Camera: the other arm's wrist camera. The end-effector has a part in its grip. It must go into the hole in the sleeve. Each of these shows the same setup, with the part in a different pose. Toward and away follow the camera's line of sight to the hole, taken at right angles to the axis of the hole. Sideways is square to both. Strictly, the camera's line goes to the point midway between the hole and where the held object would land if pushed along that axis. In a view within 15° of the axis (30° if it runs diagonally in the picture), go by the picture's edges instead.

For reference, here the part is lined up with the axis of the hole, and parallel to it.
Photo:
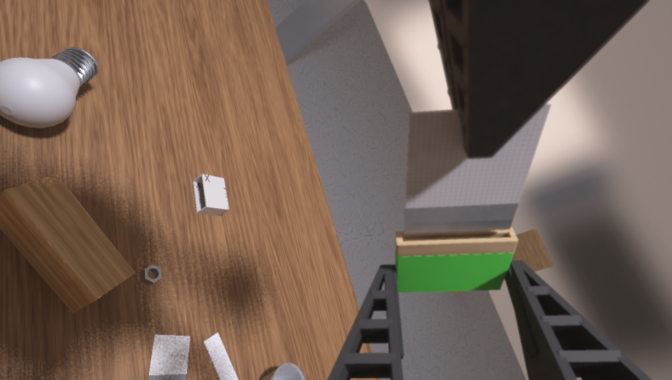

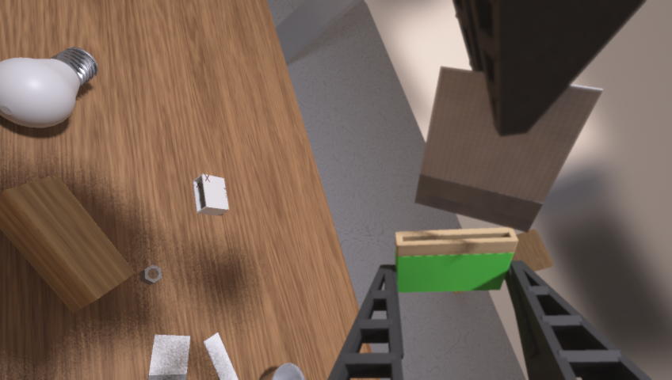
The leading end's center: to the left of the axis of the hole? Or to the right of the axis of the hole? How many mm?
2.4 mm right
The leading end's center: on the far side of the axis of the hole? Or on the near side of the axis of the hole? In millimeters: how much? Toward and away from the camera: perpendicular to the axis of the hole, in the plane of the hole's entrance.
0.5 mm to the near side
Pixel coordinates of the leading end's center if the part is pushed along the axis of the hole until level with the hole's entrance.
[463, 239]
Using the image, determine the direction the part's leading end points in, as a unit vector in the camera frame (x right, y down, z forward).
[0.00, 0.76, 0.65]

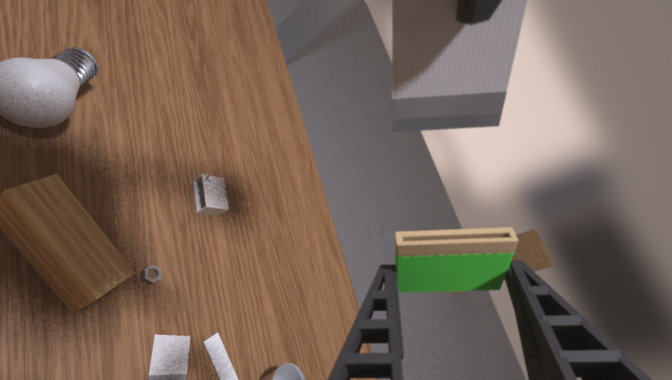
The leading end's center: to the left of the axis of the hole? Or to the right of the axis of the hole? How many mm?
7.1 mm left
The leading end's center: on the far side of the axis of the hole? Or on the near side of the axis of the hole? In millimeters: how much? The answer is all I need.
16.2 mm to the far side
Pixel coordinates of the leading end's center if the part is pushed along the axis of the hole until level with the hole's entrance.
[436, 196]
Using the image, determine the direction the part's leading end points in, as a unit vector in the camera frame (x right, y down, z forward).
[0.09, 0.77, 0.63]

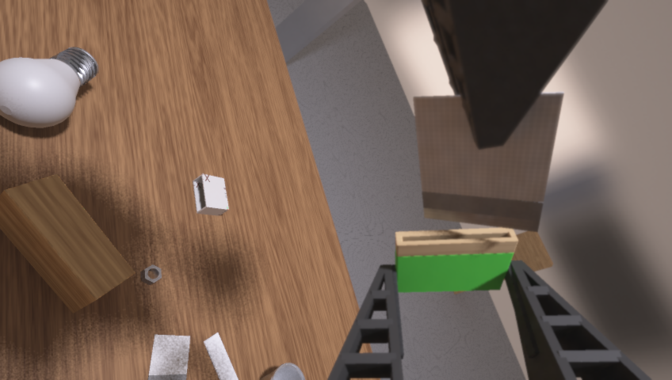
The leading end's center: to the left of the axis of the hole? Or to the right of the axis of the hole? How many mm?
5.1 mm right
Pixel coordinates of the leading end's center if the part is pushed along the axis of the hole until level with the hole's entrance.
[474, 235]
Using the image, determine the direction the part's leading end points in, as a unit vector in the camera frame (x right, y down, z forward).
[0.21, 0.77, 0.60]

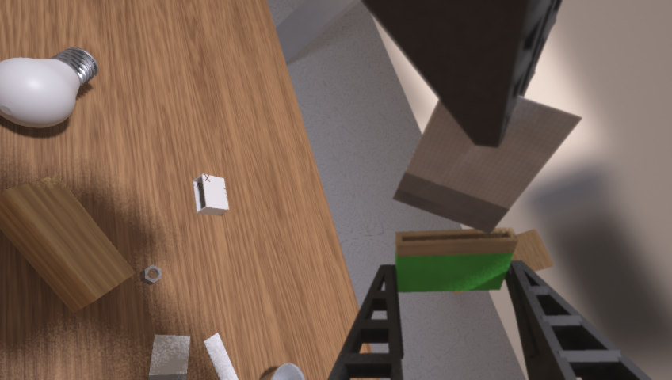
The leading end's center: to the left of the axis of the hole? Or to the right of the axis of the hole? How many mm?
4.7 mm left
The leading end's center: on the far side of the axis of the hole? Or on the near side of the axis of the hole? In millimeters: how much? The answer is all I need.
1.8 mm to the far side
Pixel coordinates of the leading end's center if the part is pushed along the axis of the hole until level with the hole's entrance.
[439, 228]
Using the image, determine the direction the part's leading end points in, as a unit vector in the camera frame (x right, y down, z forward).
[-0.24, 0.73, 0.64]

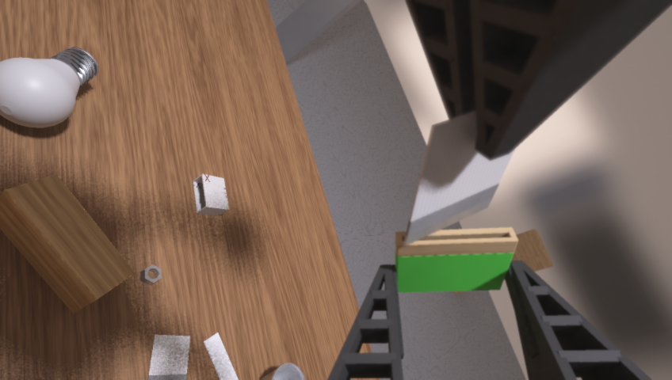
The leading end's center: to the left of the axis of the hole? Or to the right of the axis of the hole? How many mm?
2.5 mm left
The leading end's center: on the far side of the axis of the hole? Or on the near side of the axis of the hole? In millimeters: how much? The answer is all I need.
1.0 mm to the near side
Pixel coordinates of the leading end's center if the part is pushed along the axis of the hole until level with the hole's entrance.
[445, 237]
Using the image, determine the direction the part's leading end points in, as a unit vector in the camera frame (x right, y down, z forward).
[-0.01, 0.69, 0.72]

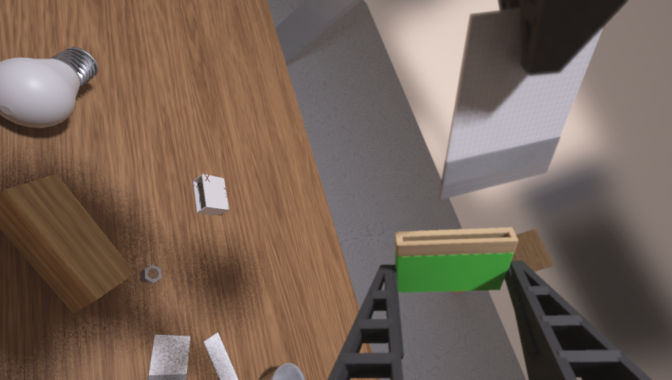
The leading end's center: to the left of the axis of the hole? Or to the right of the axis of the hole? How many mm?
6.6 mm right
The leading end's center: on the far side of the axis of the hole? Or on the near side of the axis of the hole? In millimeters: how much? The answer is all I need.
1.2 mm to the near side
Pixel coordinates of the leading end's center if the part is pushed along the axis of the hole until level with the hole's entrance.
[478, 245]
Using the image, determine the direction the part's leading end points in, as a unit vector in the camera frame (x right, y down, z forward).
[0.04, 0.79, 0.61]

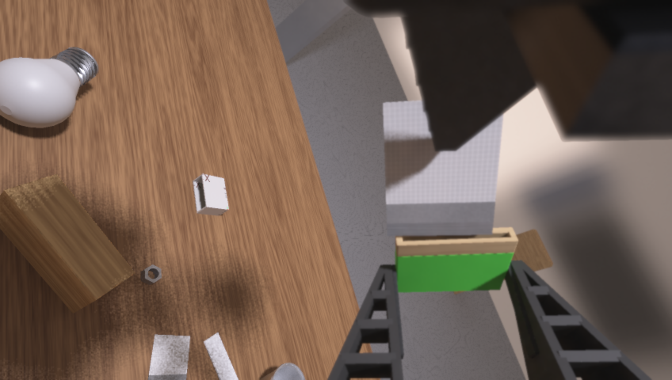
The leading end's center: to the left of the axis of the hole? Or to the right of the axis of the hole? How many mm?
4.5 mm left
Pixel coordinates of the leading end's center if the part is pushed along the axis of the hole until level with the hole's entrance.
[438, 237]
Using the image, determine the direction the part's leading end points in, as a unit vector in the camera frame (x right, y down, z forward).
[0.08, 0.93, 0.36]
